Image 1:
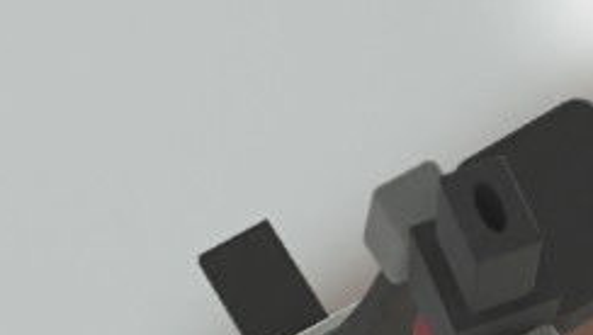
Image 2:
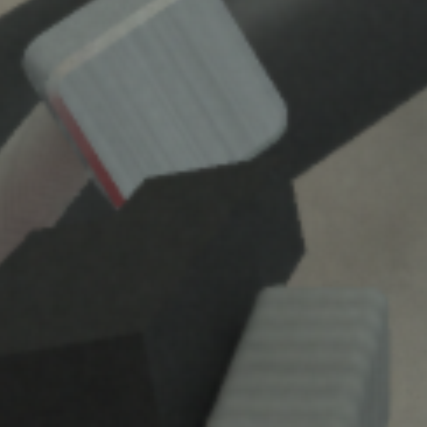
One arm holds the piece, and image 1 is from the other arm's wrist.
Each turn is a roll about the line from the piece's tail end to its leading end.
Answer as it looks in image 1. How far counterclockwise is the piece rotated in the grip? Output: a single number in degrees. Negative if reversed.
-11
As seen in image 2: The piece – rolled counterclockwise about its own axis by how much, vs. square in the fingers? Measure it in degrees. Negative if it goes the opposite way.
11
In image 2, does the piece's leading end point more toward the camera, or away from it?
away
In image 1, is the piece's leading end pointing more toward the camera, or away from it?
toward
